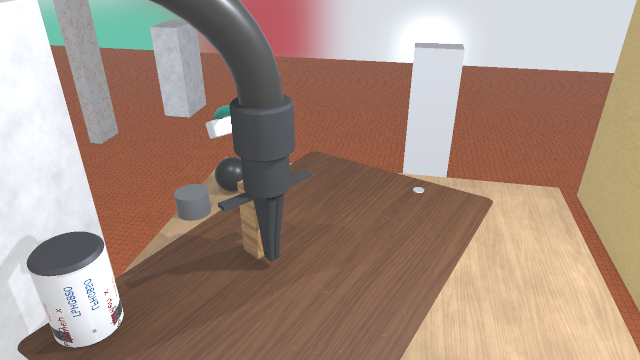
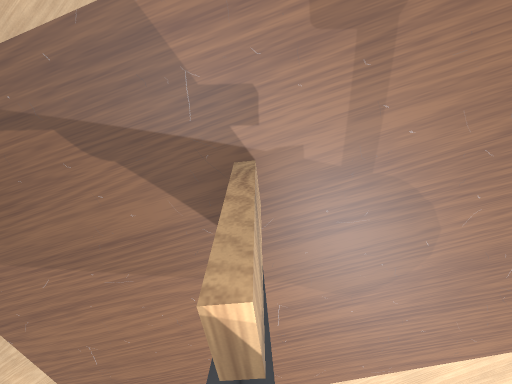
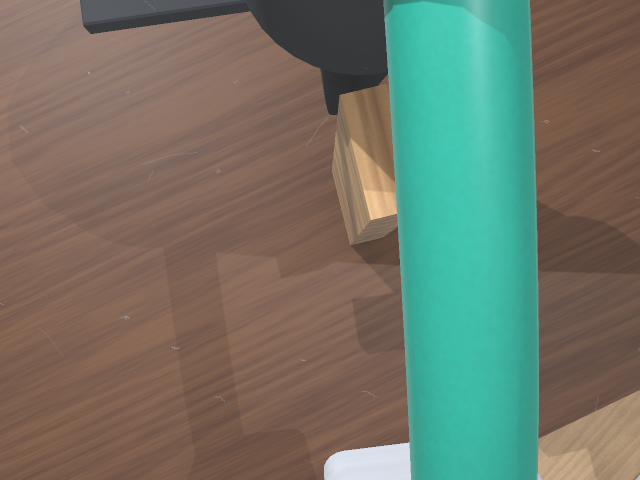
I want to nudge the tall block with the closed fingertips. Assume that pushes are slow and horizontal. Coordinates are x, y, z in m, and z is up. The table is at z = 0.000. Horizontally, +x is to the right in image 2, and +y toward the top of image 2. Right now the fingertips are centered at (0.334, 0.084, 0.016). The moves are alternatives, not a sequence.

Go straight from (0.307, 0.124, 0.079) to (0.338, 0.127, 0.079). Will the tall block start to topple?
Yes

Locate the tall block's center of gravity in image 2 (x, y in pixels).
(244, 230)

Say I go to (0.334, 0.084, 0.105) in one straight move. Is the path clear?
Yes

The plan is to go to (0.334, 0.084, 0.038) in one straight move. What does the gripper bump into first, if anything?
Nothing
